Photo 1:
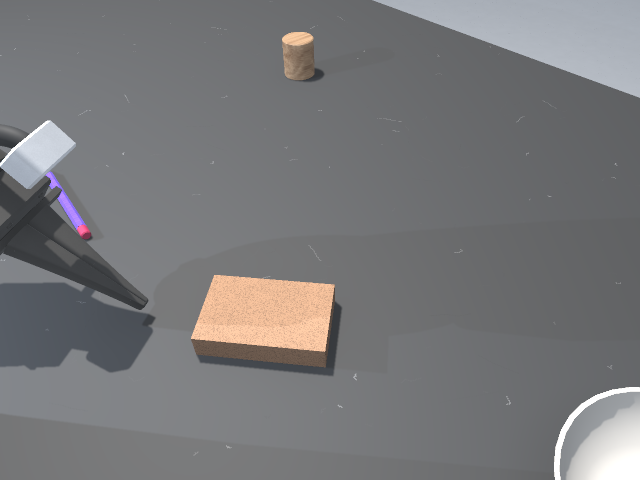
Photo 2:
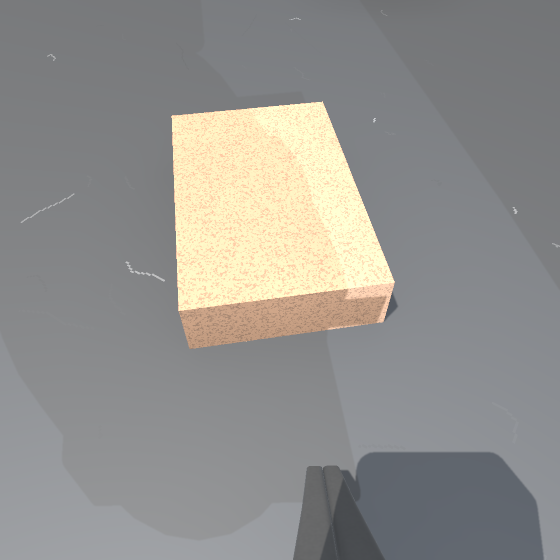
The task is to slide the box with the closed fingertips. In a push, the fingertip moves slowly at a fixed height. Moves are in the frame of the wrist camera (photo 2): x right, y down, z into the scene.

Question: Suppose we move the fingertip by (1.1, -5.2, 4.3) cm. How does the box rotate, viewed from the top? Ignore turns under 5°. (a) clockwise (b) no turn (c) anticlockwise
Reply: c
